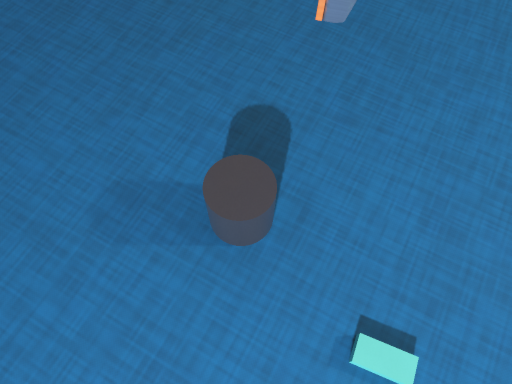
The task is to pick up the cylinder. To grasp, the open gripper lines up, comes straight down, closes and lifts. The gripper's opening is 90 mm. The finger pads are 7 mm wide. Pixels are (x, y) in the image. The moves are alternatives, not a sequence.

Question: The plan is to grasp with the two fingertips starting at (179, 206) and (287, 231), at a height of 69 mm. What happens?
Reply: The fingers miss it, and close on air.

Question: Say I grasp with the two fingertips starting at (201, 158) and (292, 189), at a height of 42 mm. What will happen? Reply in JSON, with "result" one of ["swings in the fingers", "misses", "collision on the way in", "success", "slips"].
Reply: {"result": "slips"}

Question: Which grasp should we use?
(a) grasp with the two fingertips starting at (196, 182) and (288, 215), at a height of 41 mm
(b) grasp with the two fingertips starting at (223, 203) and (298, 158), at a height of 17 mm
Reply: (a)

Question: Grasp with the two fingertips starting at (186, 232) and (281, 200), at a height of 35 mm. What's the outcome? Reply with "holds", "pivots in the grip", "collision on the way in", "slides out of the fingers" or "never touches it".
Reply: holds

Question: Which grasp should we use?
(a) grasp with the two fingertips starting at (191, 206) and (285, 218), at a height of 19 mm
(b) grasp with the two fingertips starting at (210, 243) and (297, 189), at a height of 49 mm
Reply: (a)
